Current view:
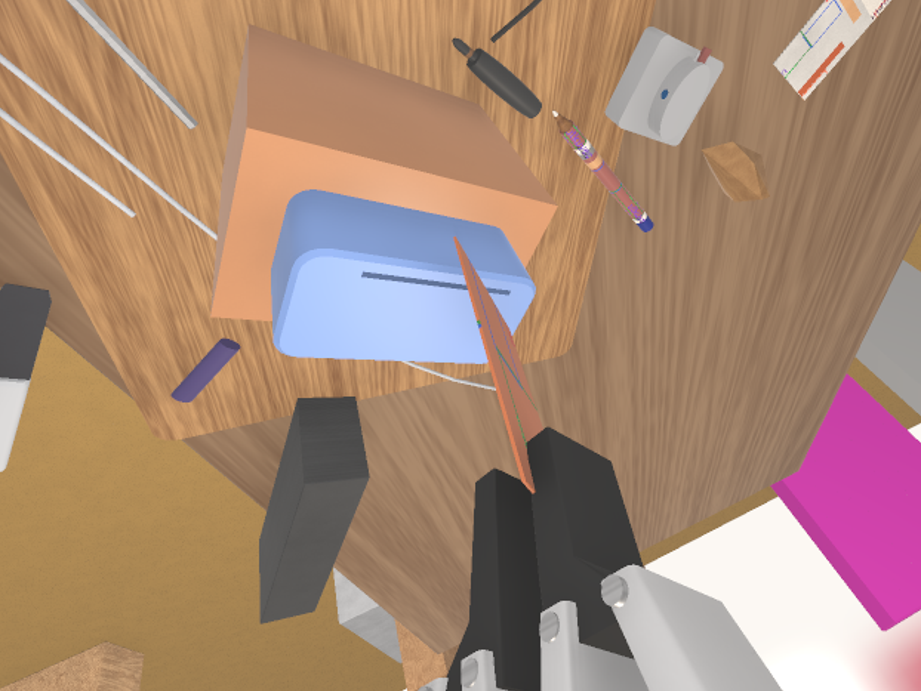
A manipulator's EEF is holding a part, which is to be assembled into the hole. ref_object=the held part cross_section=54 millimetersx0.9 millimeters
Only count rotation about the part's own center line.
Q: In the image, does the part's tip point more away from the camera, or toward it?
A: away
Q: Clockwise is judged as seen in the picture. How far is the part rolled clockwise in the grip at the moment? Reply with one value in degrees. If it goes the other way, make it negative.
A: +27.9
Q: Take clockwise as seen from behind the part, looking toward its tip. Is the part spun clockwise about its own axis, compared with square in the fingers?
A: yes
